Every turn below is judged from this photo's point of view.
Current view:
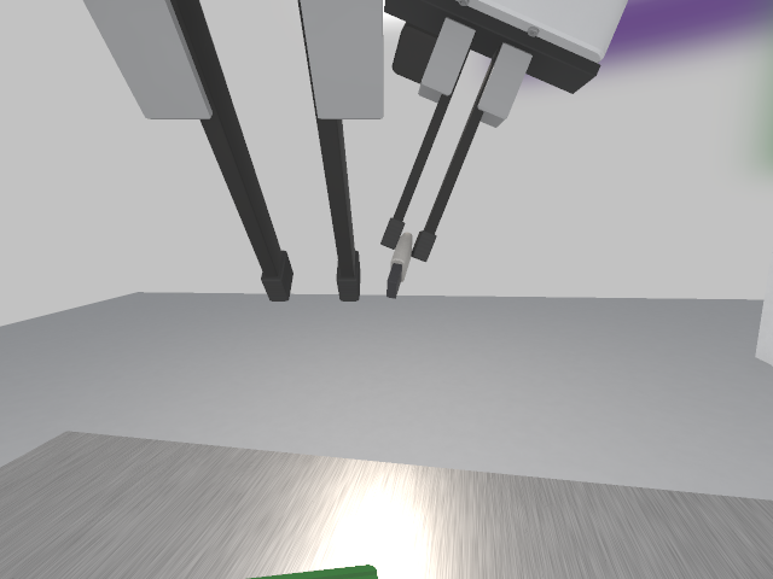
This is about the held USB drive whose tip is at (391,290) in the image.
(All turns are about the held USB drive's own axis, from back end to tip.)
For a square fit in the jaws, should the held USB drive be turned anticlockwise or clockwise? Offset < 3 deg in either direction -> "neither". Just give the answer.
Clockwise
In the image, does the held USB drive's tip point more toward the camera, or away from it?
Toward
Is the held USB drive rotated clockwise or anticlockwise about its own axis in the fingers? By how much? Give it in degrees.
15 deg anticlockwise
